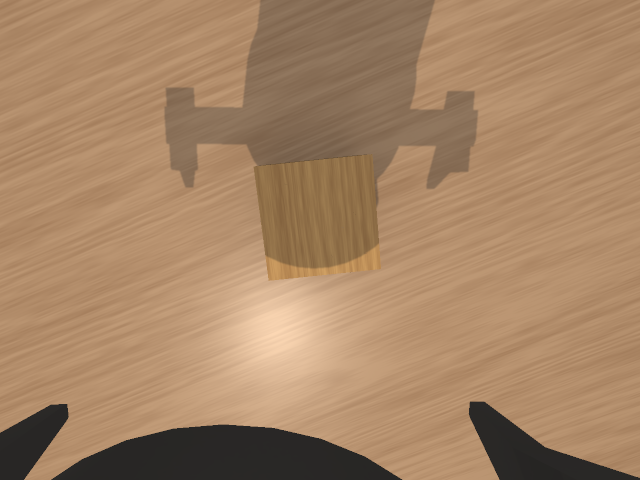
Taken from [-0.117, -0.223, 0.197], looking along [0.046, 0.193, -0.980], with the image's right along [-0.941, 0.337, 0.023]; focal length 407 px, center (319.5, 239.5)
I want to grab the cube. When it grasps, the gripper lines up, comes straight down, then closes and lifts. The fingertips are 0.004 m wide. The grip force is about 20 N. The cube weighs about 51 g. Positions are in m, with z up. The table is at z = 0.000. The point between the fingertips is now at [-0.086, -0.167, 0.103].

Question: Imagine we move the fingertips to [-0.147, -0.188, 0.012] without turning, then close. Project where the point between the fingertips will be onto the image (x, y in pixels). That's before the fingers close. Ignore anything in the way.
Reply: [396, 208]

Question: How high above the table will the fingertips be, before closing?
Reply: 0.012 m

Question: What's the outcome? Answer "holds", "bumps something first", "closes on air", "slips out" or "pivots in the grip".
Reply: bumps something first

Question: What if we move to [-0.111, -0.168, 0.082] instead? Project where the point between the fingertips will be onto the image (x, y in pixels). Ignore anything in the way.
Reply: [352, 337]

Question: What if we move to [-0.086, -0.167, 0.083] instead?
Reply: [277, 370]

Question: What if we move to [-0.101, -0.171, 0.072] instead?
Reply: [318, 327]

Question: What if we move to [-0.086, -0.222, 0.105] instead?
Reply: [180, 207]

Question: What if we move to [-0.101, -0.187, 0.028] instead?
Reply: [302, 251]

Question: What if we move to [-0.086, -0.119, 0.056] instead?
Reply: [326, 439]
